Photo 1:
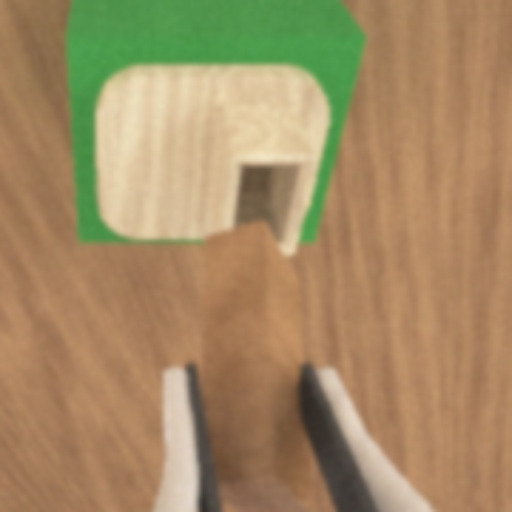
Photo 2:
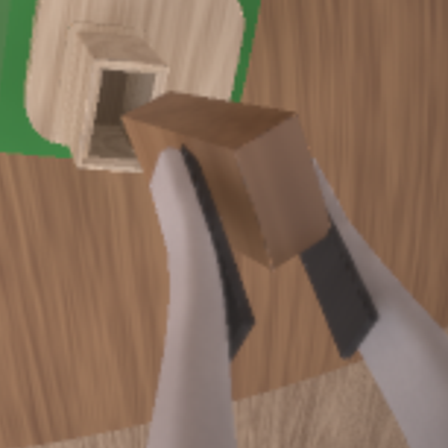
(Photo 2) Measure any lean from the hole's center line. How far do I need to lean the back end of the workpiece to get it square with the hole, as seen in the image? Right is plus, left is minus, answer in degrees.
-6°

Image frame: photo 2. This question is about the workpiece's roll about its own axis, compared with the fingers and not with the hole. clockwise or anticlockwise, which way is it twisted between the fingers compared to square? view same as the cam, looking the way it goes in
anticlockwise

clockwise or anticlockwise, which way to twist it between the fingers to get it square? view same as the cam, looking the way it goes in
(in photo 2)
clockwise

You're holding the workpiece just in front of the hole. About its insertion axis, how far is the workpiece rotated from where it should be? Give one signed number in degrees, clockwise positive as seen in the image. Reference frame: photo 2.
-29°

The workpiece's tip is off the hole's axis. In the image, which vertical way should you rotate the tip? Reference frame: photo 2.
Up

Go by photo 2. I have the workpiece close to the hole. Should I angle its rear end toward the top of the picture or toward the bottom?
Bottom

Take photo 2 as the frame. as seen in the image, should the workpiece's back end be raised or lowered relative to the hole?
it should be lowered.

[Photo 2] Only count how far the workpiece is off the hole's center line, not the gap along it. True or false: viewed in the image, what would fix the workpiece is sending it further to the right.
False

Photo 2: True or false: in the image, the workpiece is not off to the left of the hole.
True
